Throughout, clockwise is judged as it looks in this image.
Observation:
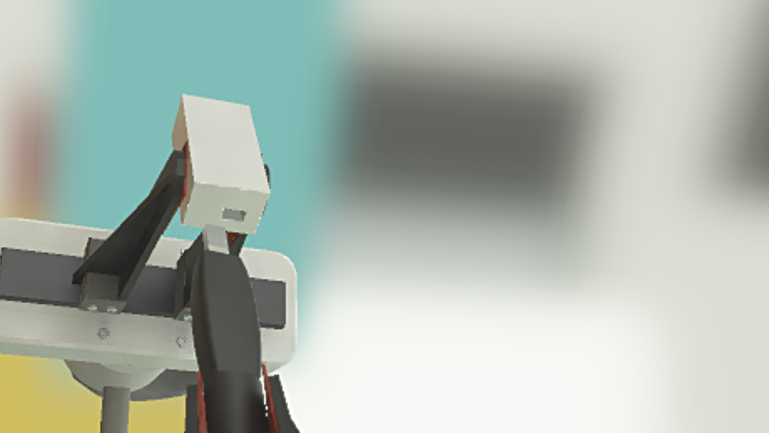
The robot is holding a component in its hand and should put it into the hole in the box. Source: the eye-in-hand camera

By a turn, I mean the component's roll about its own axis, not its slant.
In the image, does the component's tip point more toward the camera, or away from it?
away

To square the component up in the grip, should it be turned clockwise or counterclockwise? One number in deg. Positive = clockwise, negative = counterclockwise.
-24
